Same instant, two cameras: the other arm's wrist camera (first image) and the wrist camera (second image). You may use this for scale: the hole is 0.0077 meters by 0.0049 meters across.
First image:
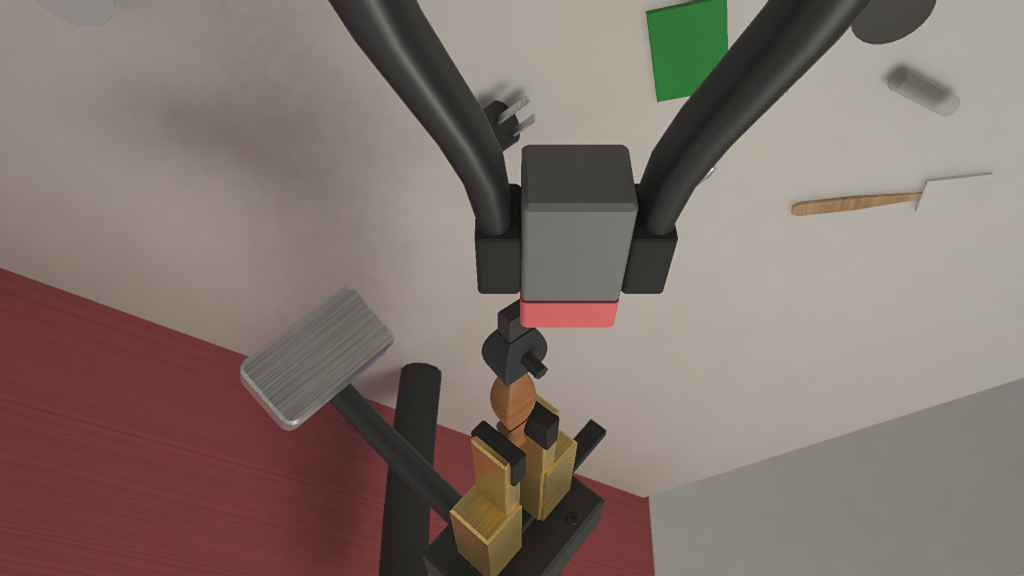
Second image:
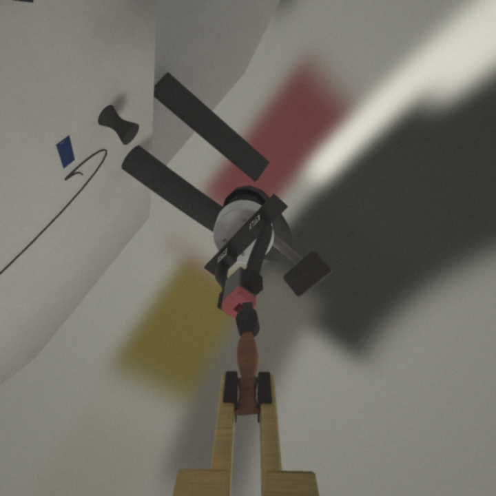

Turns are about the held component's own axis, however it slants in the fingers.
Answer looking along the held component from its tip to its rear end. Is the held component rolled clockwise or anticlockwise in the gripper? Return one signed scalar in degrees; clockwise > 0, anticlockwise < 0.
11

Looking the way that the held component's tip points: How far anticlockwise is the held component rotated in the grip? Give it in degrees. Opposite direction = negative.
11

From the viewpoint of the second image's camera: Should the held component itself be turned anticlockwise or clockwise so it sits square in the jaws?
clockwise
